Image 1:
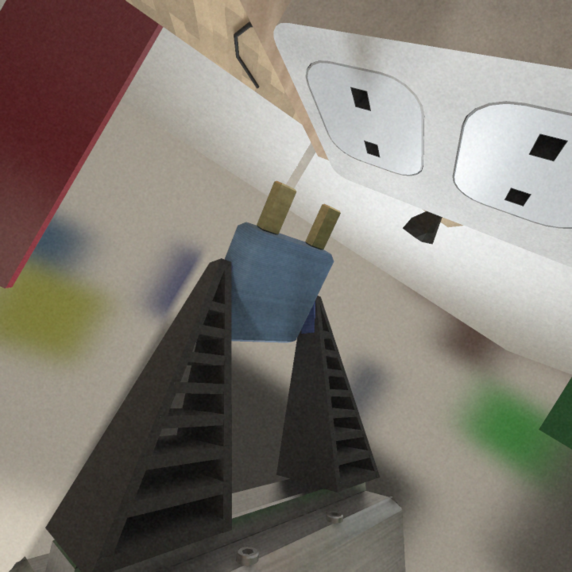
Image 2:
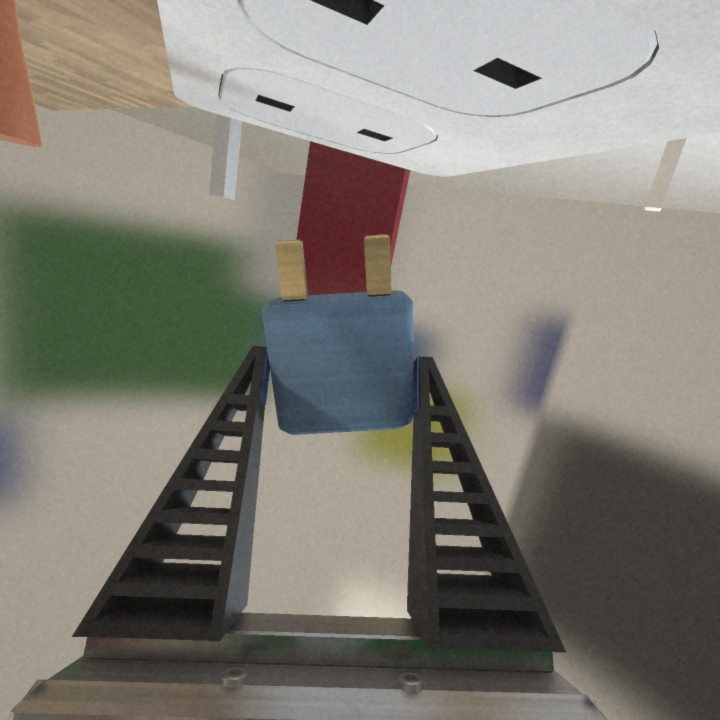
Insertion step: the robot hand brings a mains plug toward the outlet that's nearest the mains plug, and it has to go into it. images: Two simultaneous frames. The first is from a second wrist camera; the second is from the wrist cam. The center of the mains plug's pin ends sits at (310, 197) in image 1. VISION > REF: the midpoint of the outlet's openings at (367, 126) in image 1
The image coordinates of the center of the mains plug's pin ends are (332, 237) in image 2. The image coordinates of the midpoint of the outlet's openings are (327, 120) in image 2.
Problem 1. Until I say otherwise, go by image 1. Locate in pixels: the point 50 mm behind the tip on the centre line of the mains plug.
(253, 328)
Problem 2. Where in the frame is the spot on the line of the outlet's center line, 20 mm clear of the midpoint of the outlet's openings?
(331, 186)
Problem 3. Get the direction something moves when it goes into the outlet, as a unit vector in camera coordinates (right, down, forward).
[0.51, -0.86, -0.02]
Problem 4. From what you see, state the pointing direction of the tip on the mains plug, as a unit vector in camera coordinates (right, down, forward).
[0.40, -0.88, -0.25]
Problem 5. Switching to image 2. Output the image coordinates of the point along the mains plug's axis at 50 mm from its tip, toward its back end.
(346, 415)
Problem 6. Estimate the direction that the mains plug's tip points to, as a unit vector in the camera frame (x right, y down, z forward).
[-0.06, -0.94, -0.35]
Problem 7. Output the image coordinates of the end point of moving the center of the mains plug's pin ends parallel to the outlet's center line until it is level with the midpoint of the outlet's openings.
(348, 137)
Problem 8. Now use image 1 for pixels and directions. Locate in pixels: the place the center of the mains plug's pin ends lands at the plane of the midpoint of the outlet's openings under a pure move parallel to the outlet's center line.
(347, 135)
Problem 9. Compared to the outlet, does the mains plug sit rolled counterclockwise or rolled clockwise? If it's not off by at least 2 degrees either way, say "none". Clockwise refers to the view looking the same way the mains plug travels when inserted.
Counterclockwise
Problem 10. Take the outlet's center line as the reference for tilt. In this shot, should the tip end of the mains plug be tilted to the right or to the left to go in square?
It should be tilted to the right.
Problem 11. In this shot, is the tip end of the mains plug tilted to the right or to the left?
It's tilted to the left.
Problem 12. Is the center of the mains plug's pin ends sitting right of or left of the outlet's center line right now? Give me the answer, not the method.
Left
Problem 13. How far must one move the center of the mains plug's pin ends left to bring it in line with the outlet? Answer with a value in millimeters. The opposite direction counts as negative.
-4
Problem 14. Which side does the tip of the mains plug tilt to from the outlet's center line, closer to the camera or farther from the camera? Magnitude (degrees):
Closer, 13 degrees
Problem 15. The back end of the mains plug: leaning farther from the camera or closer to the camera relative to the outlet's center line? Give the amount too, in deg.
Farther, 13 degrees
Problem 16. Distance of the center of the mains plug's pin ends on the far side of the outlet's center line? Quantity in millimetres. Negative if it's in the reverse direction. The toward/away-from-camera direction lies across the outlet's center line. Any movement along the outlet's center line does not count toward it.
11
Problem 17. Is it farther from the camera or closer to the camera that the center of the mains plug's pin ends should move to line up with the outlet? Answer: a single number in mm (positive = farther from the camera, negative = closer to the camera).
-11
